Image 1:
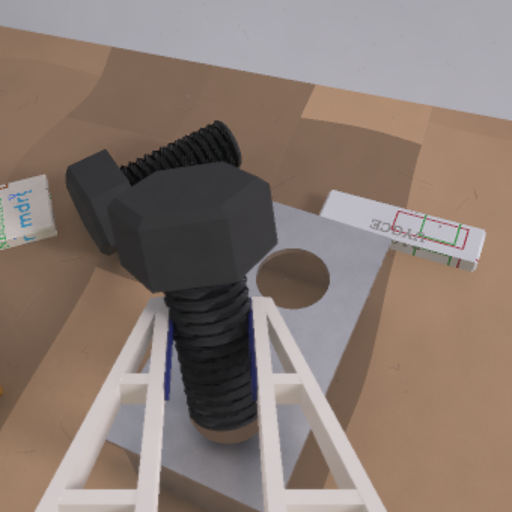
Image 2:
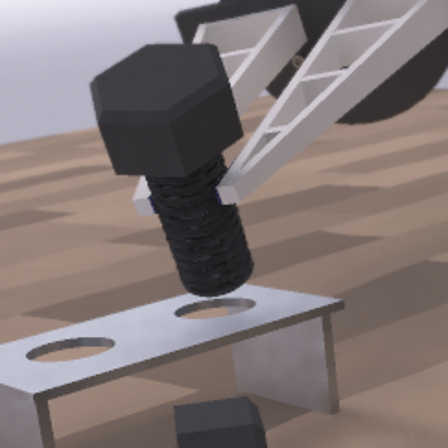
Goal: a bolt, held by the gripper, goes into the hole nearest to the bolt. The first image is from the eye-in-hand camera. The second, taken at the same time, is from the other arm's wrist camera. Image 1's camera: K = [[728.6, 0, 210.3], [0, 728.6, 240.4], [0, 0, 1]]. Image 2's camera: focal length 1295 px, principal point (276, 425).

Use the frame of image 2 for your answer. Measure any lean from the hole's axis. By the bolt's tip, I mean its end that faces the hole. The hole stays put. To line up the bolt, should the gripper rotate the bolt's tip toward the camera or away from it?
Rotate the tip 26.7° toward the camera.
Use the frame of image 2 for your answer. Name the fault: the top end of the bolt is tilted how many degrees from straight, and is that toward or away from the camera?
26.7 degrees toward the camera
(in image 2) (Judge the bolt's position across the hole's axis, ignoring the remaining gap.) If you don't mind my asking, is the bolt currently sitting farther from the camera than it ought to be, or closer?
farther
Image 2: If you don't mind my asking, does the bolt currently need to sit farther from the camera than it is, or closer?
closer
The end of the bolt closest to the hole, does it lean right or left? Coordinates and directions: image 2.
It leans right.
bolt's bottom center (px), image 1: (228, 407)
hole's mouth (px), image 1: (228, 404)
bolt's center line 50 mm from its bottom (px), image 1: (193, 226)
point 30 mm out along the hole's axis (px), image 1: (219, 348)
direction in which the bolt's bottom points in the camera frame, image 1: [0.17, 0.89, 0.42]
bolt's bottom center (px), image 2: (217, 274)
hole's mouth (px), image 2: (215, 308)
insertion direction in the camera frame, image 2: [0.11, 0.94, 0.31]
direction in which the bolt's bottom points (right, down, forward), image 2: [0.21, 0.68, 0.70]
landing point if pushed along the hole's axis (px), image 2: (221, 303)
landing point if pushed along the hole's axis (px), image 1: (230, 420)
